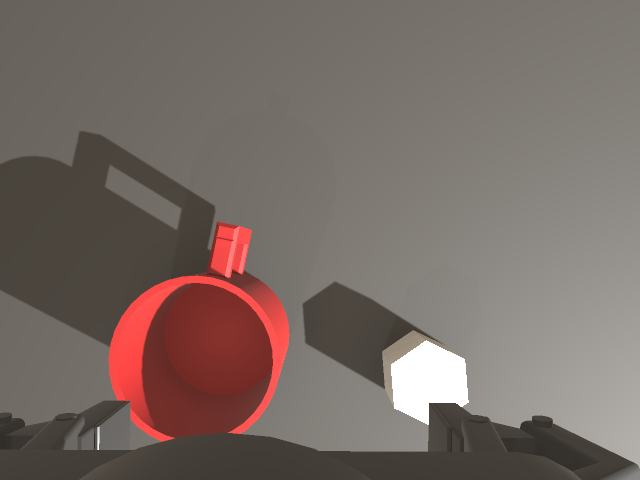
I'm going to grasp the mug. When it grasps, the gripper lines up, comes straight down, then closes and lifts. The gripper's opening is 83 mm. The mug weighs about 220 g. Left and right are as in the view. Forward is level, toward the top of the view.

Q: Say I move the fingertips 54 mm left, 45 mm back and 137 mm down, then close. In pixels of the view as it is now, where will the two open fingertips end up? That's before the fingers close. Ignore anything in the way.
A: (119, 426) and (274, 427)

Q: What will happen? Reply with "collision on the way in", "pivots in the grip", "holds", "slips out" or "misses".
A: slips out
